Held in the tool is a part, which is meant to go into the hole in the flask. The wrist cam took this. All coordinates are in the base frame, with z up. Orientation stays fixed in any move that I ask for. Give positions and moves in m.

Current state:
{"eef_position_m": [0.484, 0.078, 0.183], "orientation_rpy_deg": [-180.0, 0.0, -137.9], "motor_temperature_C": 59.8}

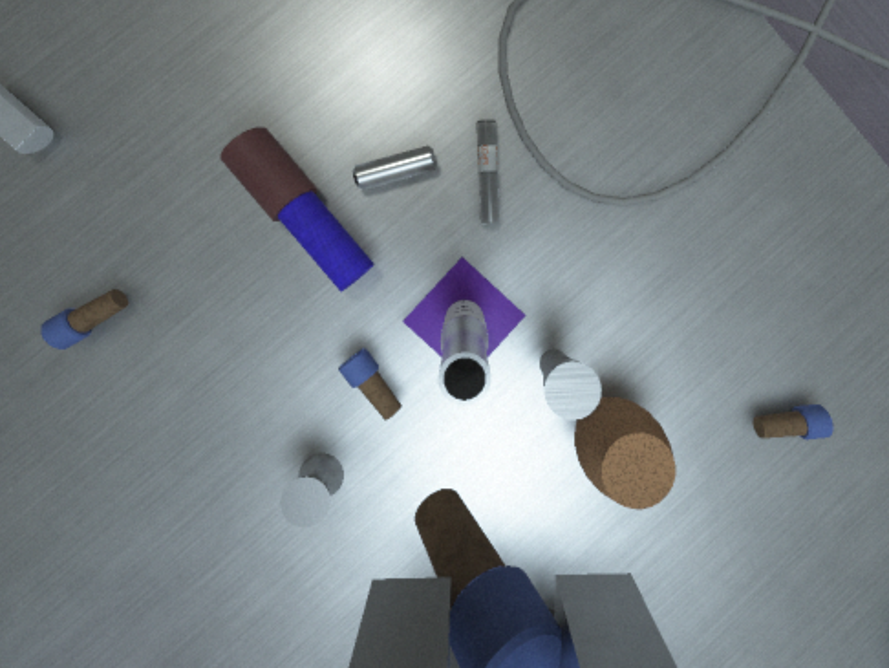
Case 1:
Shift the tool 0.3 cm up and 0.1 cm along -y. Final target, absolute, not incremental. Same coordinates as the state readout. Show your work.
Now at [0.484, 0.078, 0.183]
Move by [0.000, -0.001, 0.003]
x: 0.484 + 0.000 = 0.484
y: 0.078 - 0.001 = 0.077
z: 0.183 + 0.003 = 0.186
=> [0.484, 0.077, 0.186]

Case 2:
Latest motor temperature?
59.8 C
